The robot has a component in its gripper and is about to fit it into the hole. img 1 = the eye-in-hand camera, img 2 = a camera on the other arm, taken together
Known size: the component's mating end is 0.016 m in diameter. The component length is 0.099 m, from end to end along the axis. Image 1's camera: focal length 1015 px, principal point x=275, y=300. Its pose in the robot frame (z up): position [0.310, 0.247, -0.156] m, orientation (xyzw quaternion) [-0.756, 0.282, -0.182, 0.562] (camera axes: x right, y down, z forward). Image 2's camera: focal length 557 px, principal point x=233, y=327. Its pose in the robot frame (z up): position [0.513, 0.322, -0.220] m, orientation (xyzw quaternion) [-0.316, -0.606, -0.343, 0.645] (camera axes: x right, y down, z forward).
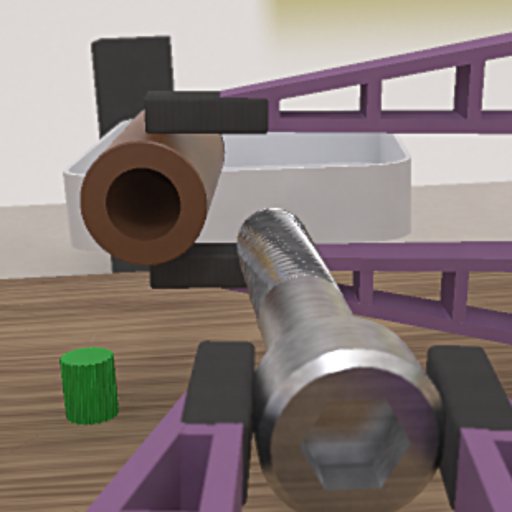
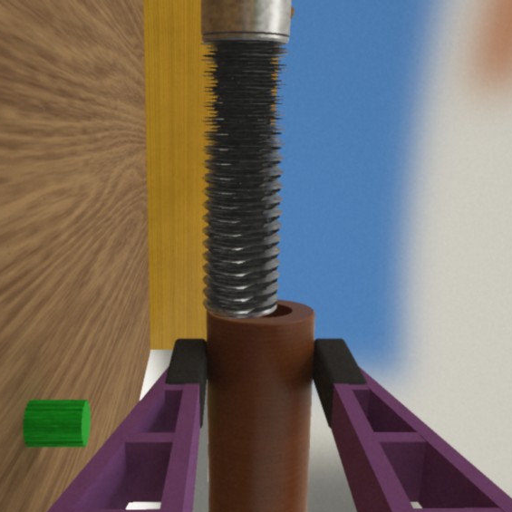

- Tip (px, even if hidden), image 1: x=271, y=241
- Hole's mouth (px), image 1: x=143, y=204
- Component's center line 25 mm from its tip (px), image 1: x=285, y=275
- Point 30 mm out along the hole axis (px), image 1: x=121, y=241
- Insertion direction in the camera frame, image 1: [0.02, -0.33, 0.95]
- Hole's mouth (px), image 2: x=260, y=309
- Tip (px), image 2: x=240, y=306
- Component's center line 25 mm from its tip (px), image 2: x=242, y=184
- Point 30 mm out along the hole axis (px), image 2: x=262, y=192
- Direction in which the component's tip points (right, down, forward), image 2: [-0.01, 0.92, 0.39]
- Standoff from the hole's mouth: 0.0078 m
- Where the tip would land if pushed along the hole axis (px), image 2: x=240, y=341
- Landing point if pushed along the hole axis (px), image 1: x=272, y=232

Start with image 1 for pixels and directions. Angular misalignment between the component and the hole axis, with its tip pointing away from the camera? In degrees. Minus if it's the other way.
3

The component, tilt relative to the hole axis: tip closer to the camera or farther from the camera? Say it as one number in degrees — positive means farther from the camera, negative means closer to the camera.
3

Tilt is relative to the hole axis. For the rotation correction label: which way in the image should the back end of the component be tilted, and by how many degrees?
Left, 7°

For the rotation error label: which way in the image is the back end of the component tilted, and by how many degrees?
Right, 7°

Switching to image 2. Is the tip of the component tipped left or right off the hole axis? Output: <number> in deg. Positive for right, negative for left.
-1

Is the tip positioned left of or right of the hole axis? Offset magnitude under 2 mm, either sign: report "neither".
Left

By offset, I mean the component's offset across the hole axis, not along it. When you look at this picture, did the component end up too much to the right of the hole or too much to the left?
left
